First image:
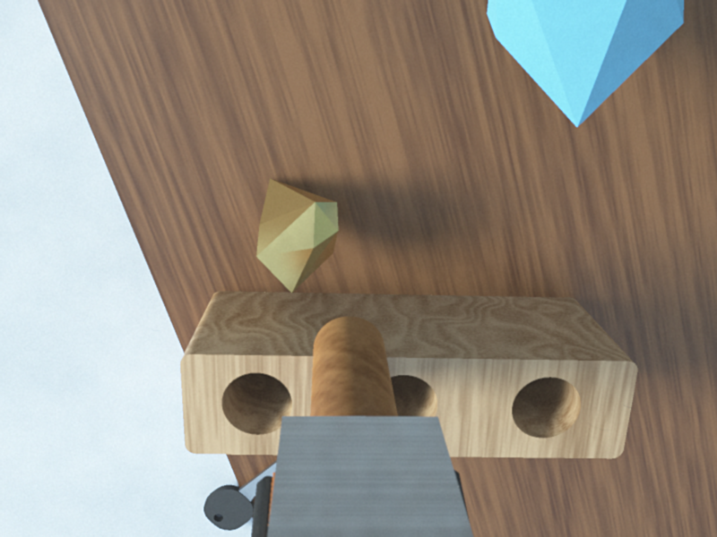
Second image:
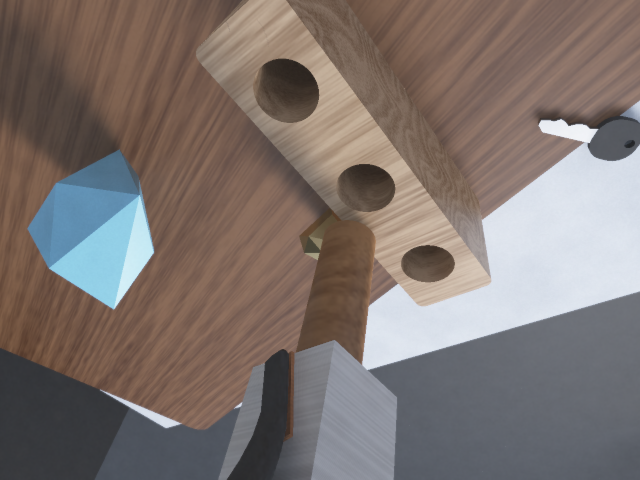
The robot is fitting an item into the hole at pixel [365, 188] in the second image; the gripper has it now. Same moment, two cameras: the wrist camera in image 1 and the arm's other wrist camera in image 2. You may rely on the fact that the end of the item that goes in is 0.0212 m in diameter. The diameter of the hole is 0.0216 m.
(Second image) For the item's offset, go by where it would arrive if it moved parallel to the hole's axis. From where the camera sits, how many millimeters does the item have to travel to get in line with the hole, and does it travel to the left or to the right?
3.1 mm, to the right
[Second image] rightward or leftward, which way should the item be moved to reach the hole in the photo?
rightward
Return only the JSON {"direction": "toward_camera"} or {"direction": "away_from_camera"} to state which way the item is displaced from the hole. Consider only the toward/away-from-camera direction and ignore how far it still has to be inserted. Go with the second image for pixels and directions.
{"direction": "away_from_camera"}
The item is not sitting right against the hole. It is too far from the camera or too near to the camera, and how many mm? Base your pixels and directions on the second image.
Too far from the camera, by 25.7 mm.
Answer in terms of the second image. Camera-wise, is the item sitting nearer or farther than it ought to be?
farther
